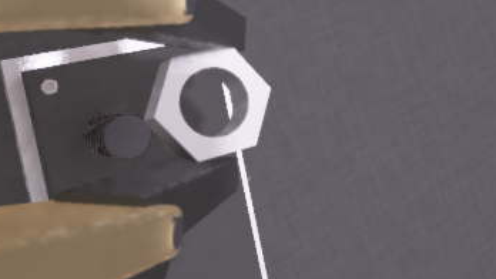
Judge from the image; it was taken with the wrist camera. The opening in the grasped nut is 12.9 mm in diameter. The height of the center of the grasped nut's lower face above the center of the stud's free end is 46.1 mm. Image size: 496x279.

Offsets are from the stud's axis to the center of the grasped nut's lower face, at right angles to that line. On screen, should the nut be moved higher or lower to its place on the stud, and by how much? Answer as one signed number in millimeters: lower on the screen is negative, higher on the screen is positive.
-7 mm
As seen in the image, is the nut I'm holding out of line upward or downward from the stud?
upward
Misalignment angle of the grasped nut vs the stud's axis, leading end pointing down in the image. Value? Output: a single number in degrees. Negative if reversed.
4
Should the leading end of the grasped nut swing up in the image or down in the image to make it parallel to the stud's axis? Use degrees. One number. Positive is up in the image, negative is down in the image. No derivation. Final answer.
4
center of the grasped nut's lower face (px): [200, 106]
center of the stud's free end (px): [128, 136]
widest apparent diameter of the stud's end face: 49 px
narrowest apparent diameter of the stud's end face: 46 px
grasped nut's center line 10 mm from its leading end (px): [214, 102]
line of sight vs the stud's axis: 12 degrees
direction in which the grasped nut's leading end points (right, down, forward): [-0.46, 0.12, 0.88]
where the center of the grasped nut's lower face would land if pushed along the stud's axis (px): [145, 107]
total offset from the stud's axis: 8 mm
